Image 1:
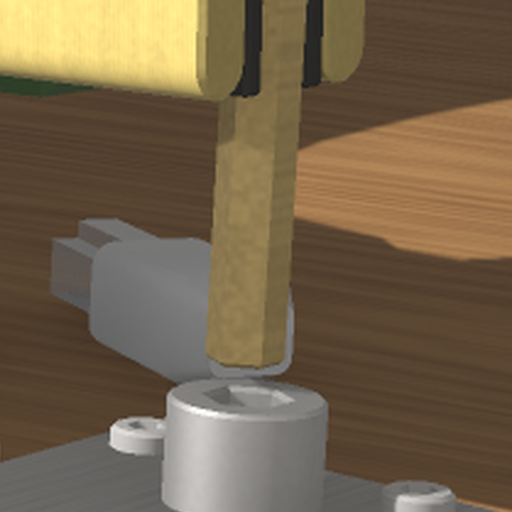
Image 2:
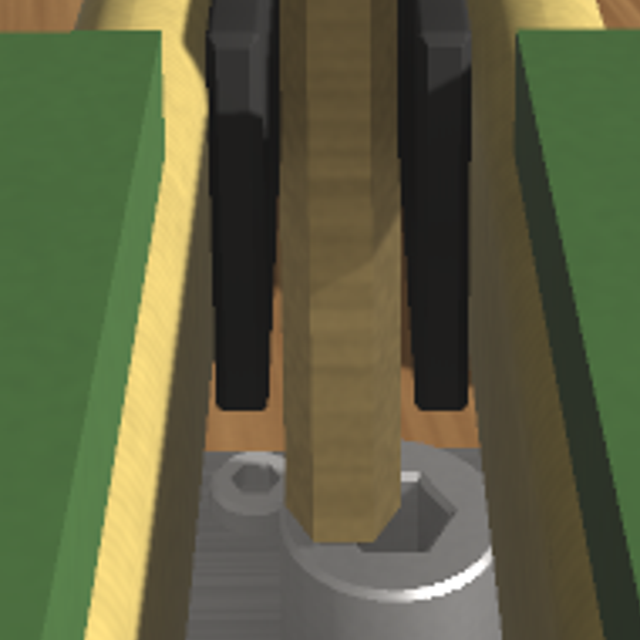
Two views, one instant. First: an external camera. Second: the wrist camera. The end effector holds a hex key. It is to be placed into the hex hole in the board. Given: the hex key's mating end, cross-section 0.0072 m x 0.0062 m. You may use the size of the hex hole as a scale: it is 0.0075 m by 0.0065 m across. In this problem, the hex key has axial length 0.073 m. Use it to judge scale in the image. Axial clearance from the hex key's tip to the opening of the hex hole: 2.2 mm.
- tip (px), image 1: (244, 361)
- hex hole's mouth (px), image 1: (248, 396)
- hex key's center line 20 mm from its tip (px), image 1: (257, 143)
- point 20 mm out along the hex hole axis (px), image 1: (261, 176)
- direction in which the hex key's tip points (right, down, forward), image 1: [-0.06, 0.98, 0.19]
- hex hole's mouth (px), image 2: (391, 510)
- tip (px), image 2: (343, 511)
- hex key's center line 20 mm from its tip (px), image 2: (340, 222)
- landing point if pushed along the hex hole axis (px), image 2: (343, 542)
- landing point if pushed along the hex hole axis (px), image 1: (243, 385)
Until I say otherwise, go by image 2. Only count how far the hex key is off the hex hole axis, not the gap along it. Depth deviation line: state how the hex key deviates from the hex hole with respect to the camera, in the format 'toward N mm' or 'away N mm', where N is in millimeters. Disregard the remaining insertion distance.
toward 3 mm
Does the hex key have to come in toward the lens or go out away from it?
out
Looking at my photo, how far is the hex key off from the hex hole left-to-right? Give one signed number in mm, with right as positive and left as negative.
-3 mm
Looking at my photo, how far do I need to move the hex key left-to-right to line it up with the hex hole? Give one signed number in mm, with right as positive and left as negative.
+3 mm
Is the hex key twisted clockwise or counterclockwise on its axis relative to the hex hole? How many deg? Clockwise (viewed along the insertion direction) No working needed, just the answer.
1 degree clockwise
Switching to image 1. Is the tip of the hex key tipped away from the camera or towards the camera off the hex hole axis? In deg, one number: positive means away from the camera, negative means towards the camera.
0
